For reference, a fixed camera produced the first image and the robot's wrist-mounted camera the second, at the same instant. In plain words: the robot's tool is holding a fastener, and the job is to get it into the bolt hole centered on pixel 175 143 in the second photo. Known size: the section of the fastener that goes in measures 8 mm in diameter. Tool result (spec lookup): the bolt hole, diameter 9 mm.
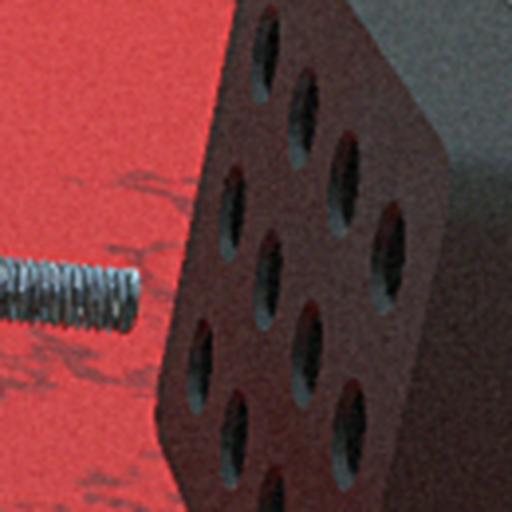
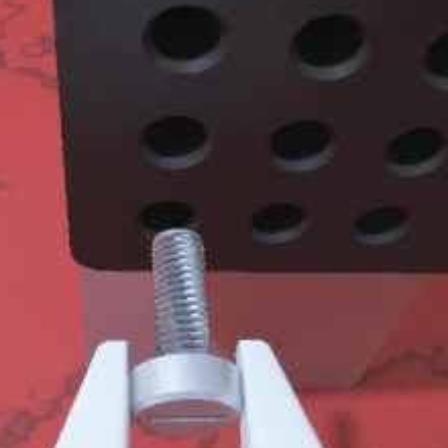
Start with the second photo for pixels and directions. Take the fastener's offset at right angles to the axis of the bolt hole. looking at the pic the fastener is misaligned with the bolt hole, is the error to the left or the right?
to the left

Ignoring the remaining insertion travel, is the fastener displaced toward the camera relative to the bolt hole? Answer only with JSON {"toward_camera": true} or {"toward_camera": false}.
{"toward_camera": false}
